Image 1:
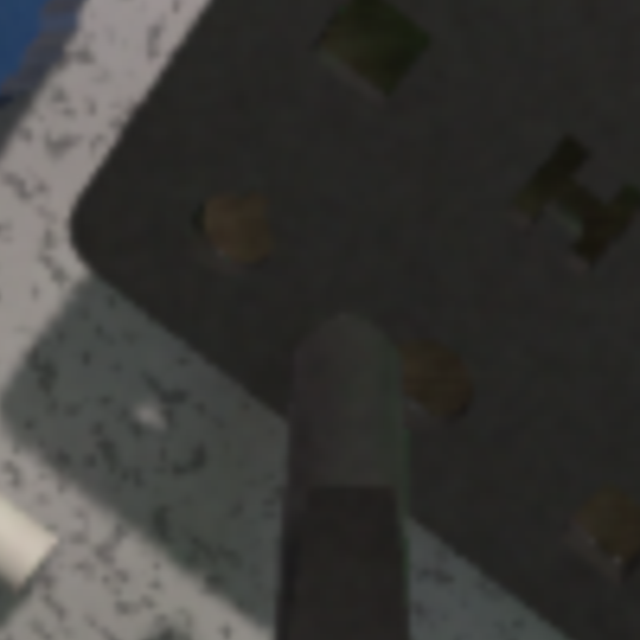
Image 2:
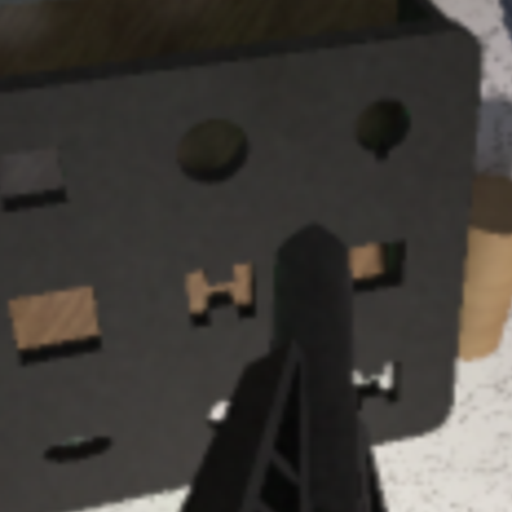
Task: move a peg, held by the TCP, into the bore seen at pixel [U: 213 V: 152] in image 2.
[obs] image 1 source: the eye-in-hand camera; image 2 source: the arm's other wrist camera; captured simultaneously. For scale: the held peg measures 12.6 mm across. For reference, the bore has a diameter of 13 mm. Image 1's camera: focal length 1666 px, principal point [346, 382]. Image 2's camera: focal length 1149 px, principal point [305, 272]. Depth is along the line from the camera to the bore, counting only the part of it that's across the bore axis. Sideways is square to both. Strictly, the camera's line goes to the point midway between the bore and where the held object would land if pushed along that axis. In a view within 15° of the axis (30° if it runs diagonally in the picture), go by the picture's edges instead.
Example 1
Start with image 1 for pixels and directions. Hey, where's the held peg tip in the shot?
[348, 333]
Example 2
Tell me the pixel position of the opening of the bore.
[423, 385]
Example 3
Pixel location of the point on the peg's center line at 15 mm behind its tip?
[346, 408]
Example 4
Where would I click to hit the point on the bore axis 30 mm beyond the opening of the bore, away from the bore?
[369, 490]
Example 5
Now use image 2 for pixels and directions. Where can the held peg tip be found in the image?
[313, 237]
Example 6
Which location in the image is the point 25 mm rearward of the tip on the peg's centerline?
[312, 327]
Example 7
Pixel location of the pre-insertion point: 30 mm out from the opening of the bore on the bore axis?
[256, 244]
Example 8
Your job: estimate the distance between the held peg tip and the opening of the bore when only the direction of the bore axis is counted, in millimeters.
19
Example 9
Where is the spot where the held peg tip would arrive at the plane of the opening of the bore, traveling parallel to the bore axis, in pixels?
[283, 182]
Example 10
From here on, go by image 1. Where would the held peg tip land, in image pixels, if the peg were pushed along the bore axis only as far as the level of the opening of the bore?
[384, 279]
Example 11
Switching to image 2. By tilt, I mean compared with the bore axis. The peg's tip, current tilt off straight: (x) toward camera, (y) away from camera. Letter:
y
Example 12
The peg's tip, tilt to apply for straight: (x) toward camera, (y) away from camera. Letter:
x
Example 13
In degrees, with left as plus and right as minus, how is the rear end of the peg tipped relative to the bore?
+15.6°
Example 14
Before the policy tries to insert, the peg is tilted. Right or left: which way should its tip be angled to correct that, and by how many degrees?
Left, 15.6 degrees
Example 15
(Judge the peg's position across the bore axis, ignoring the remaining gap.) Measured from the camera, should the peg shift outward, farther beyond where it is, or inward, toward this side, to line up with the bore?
Inward
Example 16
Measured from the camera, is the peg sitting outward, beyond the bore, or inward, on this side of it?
Outward
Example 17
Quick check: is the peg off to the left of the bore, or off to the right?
It's off to the right.
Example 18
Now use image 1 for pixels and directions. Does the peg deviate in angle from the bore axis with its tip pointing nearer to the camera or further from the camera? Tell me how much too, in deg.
3.7° nearer
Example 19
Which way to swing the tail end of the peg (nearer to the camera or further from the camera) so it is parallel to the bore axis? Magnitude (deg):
3.7° nearer
